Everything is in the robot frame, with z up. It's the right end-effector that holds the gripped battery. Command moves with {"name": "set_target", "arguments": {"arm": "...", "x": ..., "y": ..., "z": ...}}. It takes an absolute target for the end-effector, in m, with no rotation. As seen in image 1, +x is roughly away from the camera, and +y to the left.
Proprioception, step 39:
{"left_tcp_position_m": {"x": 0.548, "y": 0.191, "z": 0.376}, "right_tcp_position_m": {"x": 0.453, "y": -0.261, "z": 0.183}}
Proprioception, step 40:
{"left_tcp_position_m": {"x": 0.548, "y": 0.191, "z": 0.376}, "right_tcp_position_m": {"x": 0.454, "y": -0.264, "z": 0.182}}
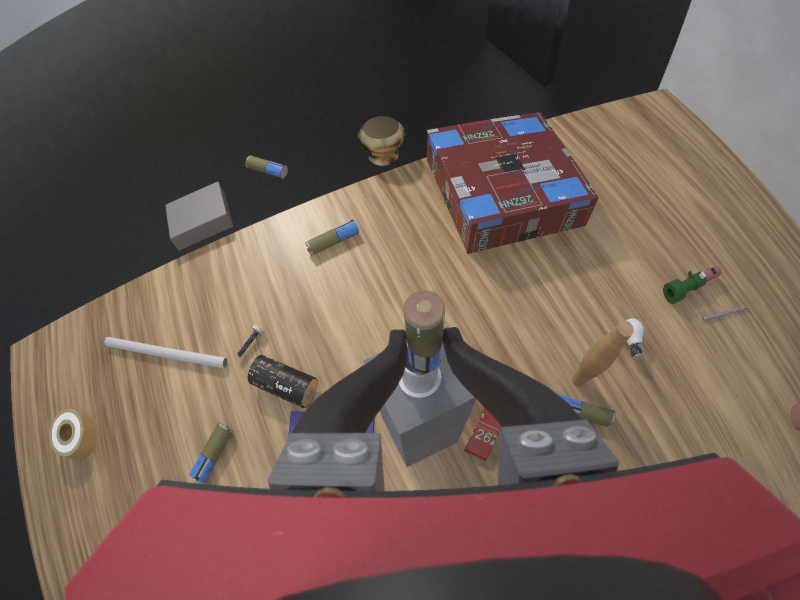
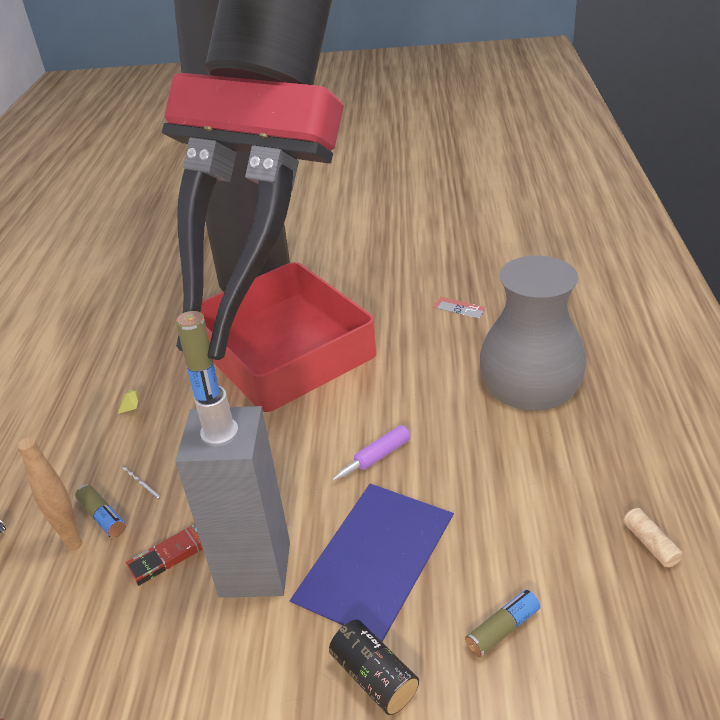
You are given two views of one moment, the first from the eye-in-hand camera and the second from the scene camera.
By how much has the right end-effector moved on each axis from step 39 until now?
{"x": 0.001, "y": -0.003, "z": -0.001}
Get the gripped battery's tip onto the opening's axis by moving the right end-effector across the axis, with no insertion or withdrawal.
{"name": "set_target", "arguments": {"arm": "right", "x": 0.454, "y": -0.262, "z": 0.182}}
